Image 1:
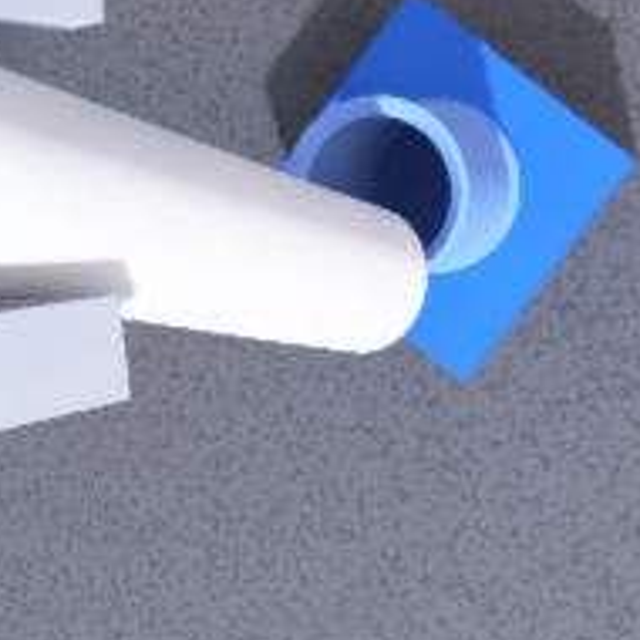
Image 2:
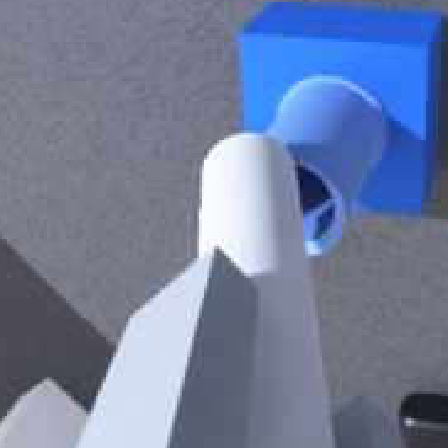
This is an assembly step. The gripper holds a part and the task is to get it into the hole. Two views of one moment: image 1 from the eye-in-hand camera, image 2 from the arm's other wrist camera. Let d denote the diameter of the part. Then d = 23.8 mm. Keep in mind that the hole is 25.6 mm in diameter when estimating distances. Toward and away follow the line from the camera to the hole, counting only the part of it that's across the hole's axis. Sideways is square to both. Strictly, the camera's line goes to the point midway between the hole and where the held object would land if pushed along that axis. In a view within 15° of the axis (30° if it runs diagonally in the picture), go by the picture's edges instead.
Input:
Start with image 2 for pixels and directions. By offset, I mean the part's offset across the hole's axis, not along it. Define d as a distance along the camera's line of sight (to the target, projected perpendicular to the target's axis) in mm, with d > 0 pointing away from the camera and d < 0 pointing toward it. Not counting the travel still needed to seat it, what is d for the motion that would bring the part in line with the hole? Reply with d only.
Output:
6.1

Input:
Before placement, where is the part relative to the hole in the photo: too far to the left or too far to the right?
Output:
It's too far to the left.

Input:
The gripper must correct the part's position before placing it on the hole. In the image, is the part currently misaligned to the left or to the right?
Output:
To the left

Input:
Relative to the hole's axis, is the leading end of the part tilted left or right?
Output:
Left

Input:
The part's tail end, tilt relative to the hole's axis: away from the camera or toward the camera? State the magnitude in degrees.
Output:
Toward, 11°

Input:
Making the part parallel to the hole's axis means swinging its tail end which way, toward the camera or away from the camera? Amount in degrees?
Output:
Away, 11°

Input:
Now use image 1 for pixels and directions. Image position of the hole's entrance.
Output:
(374, 191)

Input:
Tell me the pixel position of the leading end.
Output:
(363, 278)

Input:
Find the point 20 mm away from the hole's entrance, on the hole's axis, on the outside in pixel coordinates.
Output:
(339, 195)

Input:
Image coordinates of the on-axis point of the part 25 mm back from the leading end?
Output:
(272, 256)

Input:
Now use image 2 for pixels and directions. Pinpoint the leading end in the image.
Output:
(249, 174)

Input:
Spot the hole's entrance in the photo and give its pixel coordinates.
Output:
(286, 207)

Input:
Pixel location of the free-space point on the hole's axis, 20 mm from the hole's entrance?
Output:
(262, 250)

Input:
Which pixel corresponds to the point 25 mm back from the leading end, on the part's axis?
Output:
(251, 229)

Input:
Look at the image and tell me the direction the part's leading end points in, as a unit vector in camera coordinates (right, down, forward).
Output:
[-0.08, -0.49, 0.87]

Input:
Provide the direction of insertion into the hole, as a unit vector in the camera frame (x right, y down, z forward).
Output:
[0.29, -0.48, 0.83]

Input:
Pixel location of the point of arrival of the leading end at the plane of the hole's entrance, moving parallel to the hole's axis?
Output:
(255, 165)

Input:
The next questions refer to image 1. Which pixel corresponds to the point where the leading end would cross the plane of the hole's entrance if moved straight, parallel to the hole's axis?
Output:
(370, 276)

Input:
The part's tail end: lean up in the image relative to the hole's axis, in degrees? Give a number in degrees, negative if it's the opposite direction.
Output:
16
